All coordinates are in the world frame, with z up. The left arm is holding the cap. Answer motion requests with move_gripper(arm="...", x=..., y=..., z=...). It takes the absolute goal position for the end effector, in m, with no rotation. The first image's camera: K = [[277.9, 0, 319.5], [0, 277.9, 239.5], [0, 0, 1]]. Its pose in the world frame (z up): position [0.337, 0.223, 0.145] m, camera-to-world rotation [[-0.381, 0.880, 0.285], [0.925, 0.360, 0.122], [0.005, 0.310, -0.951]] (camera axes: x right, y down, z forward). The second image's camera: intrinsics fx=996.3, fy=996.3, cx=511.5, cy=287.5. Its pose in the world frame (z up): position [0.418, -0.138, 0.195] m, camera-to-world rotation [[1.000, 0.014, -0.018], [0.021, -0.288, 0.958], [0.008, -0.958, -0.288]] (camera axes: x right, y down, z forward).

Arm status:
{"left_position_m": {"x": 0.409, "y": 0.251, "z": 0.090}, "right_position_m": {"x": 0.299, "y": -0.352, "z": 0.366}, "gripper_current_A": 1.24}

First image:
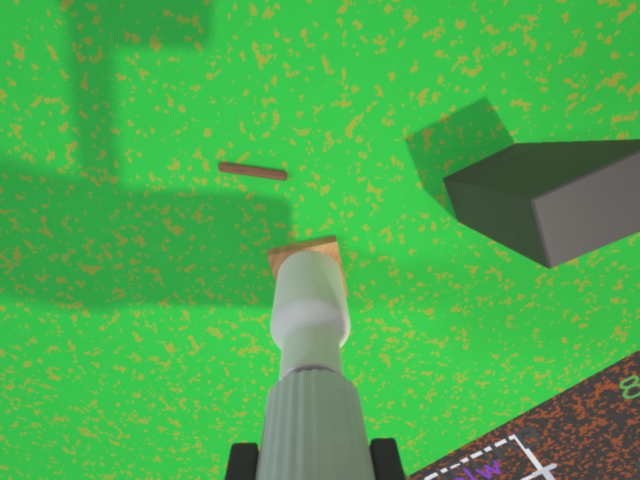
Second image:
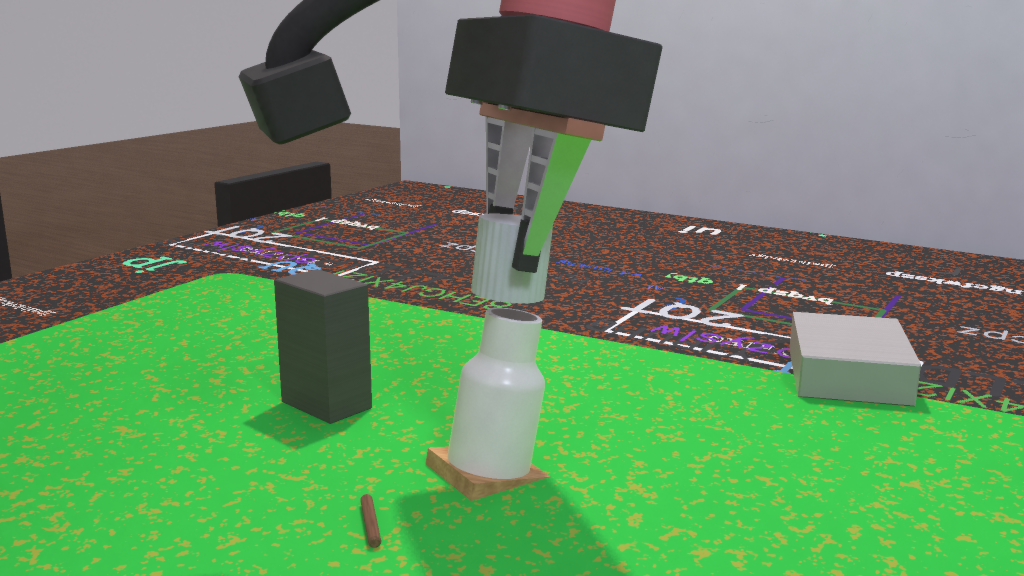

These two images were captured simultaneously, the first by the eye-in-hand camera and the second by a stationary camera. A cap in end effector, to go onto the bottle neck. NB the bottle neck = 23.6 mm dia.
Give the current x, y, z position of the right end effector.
{"x": 0.299, "y": -0.352, "z": 0.366}

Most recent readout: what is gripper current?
1.24 A
